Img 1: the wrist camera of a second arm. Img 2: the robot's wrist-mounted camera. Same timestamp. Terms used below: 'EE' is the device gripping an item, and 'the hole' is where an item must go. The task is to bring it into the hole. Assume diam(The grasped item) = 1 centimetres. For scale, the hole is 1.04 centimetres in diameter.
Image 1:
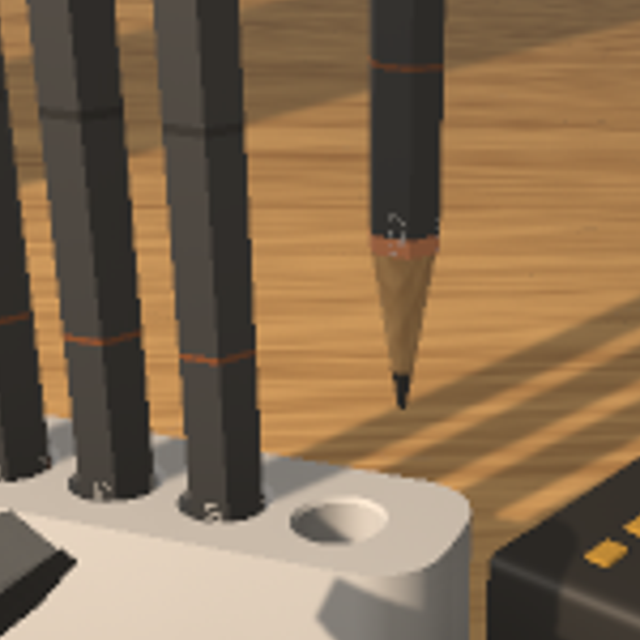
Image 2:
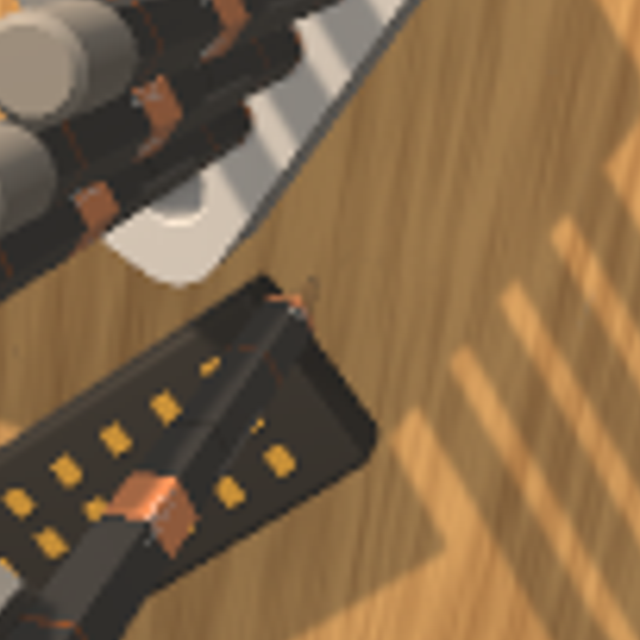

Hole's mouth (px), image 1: (338, 519)
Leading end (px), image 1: (402, 408)
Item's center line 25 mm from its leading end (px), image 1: (404, 233)
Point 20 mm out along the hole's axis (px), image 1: (334, 368)
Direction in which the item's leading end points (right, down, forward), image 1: [-0.08, 0.92, 0.38]
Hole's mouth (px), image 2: (173, 191)
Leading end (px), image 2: (314, 280)
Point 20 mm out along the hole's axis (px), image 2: (133, 218)
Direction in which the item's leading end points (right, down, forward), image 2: [0.08, -0.30, 0.95]
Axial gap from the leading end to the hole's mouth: 2 mm
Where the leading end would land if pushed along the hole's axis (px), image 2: (317, 277)
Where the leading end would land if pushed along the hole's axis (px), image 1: (402, 421)

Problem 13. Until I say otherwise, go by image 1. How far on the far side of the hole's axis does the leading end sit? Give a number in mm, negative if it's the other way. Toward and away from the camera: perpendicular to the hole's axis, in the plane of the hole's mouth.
26

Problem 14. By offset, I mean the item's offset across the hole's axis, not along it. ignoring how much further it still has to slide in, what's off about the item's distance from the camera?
it's too far

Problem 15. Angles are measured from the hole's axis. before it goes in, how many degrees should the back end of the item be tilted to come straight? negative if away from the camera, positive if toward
+2°

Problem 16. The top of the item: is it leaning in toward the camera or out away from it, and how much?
Out away from the camera, 2 degrees

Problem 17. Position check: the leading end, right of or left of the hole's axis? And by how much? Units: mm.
8 mm right

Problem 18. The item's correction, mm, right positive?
-8 mm

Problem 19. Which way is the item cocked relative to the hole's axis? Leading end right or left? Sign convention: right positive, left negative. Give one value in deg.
-1
